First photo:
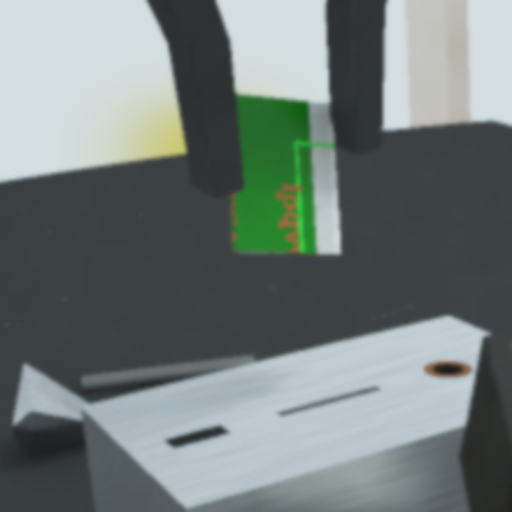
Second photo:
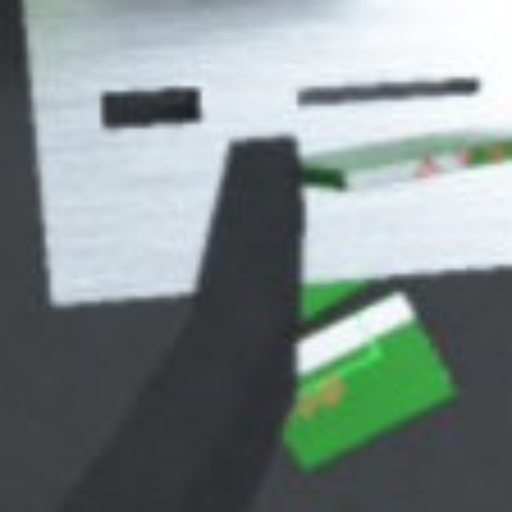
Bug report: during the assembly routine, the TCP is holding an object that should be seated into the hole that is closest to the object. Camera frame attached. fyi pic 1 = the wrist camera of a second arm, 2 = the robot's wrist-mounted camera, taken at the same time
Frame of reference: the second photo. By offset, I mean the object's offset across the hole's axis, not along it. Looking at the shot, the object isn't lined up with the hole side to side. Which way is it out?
Left

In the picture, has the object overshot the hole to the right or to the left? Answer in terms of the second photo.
It has overshot to the left.

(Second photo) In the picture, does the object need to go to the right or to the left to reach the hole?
It needs to go to the right.

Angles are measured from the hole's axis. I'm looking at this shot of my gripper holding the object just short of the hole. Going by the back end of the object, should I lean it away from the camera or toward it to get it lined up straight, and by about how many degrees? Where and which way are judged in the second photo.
Away from the camera, 16°

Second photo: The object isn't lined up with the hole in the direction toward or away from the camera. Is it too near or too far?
Too near

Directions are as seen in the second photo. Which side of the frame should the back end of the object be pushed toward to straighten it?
Left

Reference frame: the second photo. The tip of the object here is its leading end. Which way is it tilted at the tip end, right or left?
left

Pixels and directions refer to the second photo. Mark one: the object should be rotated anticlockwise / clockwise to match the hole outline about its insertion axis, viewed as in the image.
clockwise
